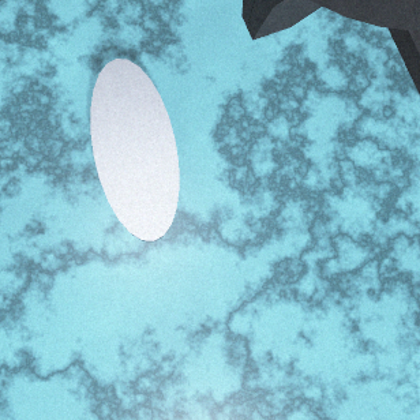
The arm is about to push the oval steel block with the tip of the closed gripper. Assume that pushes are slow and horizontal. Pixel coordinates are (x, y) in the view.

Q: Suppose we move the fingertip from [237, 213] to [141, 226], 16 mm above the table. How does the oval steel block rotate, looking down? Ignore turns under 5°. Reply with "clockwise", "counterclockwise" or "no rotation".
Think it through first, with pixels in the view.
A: In the view, it goes mostly left.
The center of mass is at [135, 151].
The push's line passes below the center of mass.
Pushing left, below the center of mass, turns it clockwise.
Answer: clockwise
